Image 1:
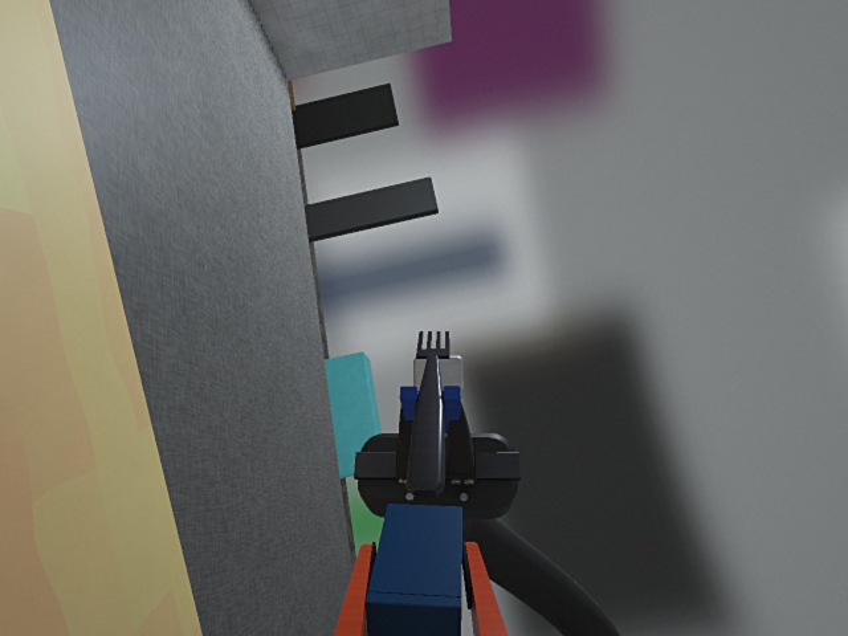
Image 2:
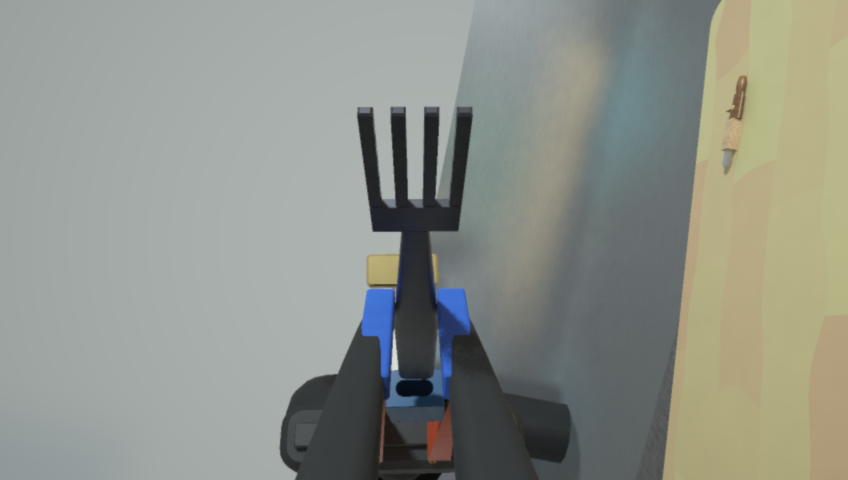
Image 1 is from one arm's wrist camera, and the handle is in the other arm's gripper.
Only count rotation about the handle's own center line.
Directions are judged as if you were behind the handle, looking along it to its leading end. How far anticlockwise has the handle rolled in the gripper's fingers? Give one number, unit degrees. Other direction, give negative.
0.0
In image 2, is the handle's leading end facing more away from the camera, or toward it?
away
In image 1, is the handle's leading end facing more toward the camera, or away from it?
toward
